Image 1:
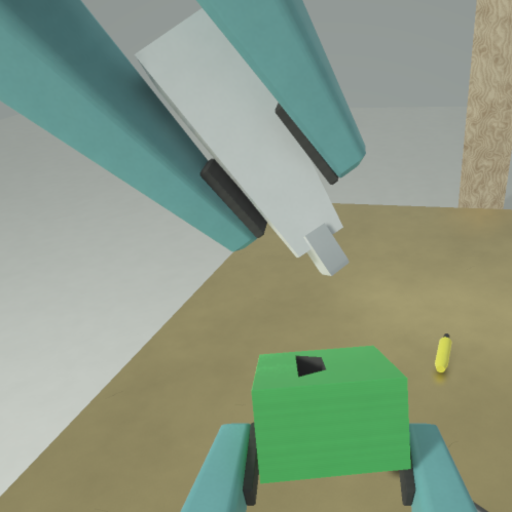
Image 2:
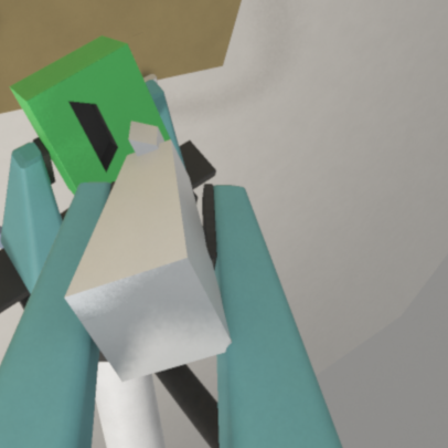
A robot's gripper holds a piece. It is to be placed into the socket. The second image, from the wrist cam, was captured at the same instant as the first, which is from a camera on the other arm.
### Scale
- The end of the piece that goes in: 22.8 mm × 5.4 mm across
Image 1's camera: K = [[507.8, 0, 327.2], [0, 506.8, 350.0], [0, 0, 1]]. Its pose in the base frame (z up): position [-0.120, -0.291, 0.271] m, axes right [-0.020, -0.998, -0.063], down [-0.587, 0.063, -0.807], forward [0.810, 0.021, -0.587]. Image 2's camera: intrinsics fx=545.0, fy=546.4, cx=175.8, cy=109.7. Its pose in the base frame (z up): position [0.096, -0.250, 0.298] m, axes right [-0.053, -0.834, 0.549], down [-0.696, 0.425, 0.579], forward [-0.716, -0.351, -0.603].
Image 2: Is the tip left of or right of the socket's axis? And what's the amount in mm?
Right, 8.3 mm
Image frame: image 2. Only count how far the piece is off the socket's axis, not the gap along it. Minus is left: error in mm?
8.3 mm
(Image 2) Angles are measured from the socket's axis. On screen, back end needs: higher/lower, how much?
Higher, 12°
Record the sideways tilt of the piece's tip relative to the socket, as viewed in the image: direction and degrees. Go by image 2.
Right, 27°
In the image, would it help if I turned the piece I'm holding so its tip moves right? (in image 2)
No
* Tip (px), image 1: (335, 268)
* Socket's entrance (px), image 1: (310, 364)
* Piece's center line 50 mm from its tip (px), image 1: (206, 72)
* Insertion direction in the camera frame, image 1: [0.07, 0.98, 0.19]
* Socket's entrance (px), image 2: (97, 132)
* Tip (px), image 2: (159, 152)
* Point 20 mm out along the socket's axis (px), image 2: (125, 152)
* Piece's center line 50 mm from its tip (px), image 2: (153, 297)
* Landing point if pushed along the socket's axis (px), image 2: (124, 129)
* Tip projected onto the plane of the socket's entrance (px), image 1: (341, 364)
